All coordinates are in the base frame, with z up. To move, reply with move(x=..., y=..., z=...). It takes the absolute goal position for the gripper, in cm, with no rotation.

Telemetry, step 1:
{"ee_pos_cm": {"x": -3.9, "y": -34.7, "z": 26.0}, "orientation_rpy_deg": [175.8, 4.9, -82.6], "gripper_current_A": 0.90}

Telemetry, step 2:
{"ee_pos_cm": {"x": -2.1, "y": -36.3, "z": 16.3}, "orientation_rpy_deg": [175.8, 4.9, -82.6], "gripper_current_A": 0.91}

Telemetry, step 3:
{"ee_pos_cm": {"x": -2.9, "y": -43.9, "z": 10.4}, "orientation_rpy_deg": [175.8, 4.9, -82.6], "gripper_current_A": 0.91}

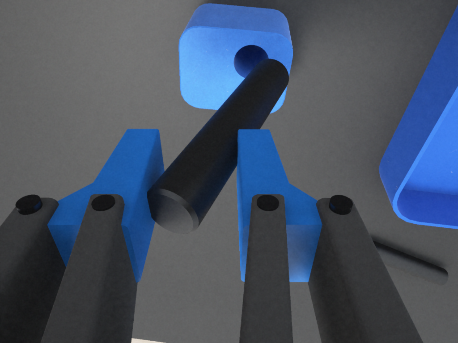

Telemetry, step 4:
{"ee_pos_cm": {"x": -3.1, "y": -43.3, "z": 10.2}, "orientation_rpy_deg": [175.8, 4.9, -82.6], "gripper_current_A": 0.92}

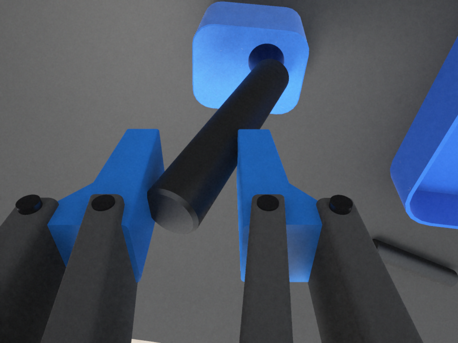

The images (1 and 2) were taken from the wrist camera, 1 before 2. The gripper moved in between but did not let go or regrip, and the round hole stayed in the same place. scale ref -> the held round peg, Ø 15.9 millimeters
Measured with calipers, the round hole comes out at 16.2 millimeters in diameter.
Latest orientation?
[175.8, 4.9, -82.6]
